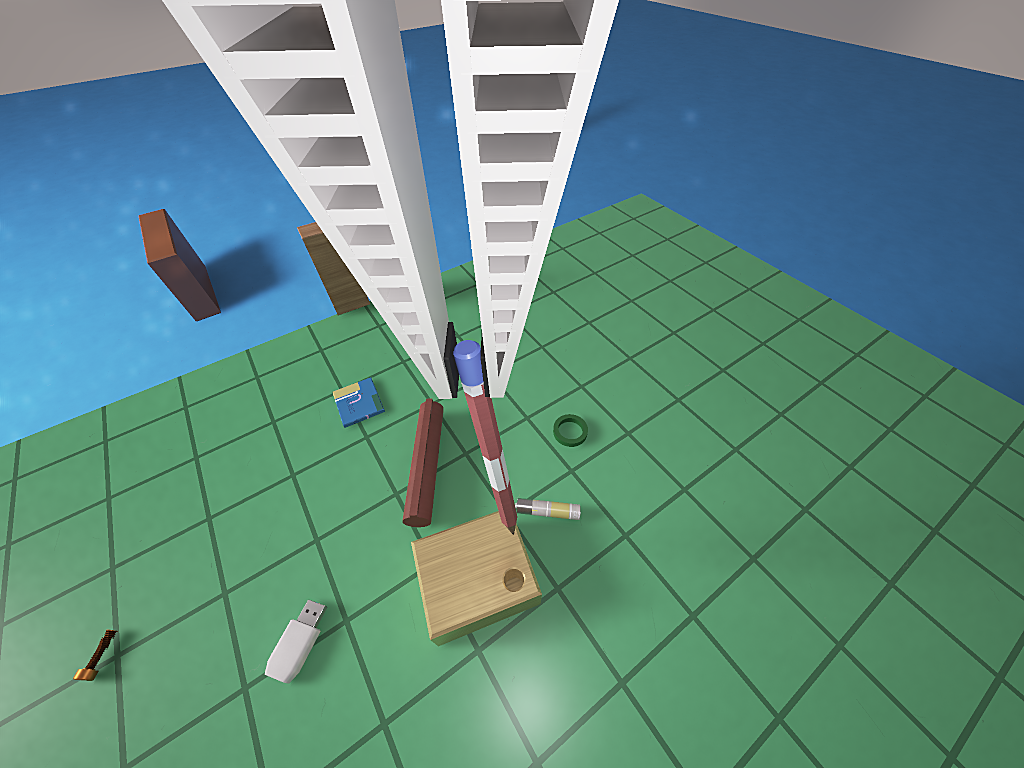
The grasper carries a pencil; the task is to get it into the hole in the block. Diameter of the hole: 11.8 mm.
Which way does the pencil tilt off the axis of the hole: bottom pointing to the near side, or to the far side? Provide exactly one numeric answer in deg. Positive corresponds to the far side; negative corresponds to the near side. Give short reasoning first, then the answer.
Bottom at (513, 534)
50 mm back along its center line: (502, 492)
If it were straight, that would be at (511, 498)
The difference has a component of 7.1 px to the far side
At about 1.96 px/mm, that's 7.1 / 1.96 = 3.6 mm
Its upper end leans asin(3.6 / 50) = 4° that way, so its bottom points to the near side
Answer: -4
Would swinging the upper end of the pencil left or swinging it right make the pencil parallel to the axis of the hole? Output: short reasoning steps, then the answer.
Bottom at (513, 534)
50 mm back along its center line: (502, 492)
If it were straight, that would be at (511, 498)
The difference has a component of 8.0 px left
At about 2.07 px/mm, that's 8.0 / 2.07 = 3.9 mm
Its upper end leans asin(3.9 / 50) = 4° that way, so its bottom points right
Answer: right
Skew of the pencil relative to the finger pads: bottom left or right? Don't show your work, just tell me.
right
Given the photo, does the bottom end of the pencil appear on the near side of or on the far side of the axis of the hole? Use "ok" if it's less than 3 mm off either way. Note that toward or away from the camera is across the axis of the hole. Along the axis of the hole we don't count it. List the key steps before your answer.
Bottom at (513, 534), hole at (513, 579)
Gap along the axis ≈ 17.4 mm
Pushed straight in, it lands at (513, 543)
Its miss has a component of 35.3 px to the far side
Scale that way ≈ 1.77 px/mm
Offset = 35.3 / 1.77 = 19.9 mm
Answer: far side
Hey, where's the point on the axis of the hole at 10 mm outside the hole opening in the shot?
(513, 574)
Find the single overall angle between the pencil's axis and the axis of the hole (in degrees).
6°
